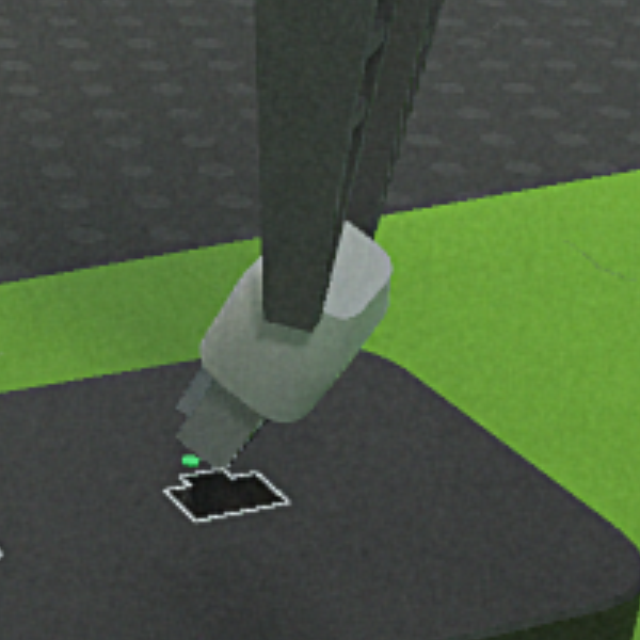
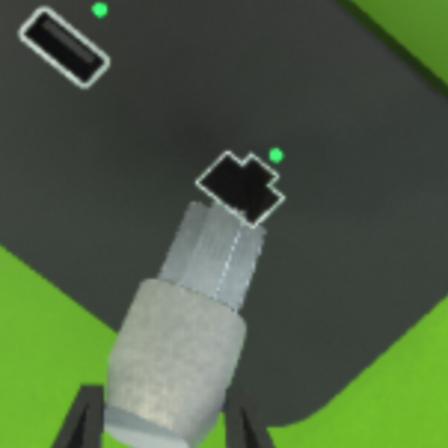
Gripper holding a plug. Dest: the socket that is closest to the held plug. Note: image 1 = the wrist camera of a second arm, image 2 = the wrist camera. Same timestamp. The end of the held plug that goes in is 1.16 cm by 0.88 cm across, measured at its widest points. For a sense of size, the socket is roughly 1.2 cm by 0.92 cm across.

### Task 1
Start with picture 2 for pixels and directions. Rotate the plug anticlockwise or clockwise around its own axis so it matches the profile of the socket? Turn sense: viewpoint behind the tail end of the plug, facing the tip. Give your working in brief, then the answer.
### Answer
Across its tip, its midline runs from (189, 212) to (262, 240)
Matched to the socket, that would run from (197, 202) to (254, 249)
So it's rolled about 33° anticlockwise
Answer: clockwise
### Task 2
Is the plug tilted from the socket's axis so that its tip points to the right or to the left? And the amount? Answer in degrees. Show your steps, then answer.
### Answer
Tip at (226, 226)
30 mm back along its center line: (151, 418)
If it were straight, that would be at (245, 366)
The difference has a component of 104.2 px to the left
At about 8.12 px/mm, that's 104.2 / 8.12 = 12.8 mm
Its tail end leans asin(12.8 / 30) = 25° that way, so its tip points to the right
Answer: right, 25°
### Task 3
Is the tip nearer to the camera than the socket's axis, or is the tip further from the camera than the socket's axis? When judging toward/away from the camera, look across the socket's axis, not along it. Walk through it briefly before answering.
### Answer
Picture 2: tip at (226, 226), socket at (239, 190)
Picture 1: tip at (225, 425), socket at (226, 496)
Let g be the gap along the axis, d the offset away from picture 2's camera, and s the offset to the right in picture 2
s ≈ -3.0 mm
In picture 2 it looks 4.8 mm out along the axis: 0.5 g + 0.86 d + 0.02 s = 4.8
In picture 1 it looks 8.0 mm out along the axis: 0.87 g - 0.05 d + 0.5 s = 8.0
Solving: g = 10.9 mm, d = -0.7 mm
Answer: nearer
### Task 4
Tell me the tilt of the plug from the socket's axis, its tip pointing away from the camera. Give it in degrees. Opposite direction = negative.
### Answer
-21
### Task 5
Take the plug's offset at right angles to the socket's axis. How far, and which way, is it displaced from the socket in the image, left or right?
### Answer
3.0 mm left
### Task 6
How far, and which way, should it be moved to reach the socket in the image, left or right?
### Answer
3.0 mm right
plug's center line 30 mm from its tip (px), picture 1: (325, 277)
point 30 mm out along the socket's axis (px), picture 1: (254, 260)
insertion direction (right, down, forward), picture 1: [-0.03, 0.88, 0.48]
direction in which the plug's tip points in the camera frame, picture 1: [-0.21, 0.50, 0.84]
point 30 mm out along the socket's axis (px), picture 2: (260, 309)
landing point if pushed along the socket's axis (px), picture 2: (220, 188)
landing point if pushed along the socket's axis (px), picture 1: (215, 508)
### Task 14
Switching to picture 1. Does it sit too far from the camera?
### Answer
No.
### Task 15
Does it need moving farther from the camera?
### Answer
Yes.
